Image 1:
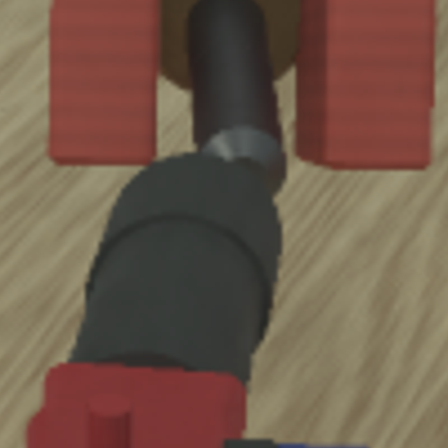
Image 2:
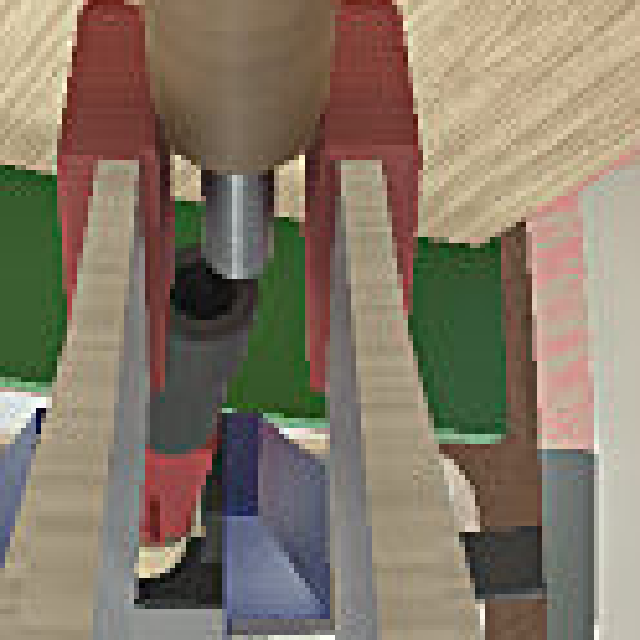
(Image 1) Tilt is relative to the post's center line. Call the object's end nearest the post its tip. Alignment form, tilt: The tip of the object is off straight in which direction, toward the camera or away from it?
The tip is off straight by 7.1° away from the camera.

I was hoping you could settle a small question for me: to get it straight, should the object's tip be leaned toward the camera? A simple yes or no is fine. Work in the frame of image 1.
Yes

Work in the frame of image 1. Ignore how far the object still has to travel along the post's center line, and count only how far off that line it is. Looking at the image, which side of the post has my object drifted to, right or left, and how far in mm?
Left, 3.3 mm

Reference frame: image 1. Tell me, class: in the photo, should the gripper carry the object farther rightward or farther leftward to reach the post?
It should carry it farther rightward.

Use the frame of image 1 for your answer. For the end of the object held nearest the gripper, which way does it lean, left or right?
left

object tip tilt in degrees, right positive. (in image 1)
6.2
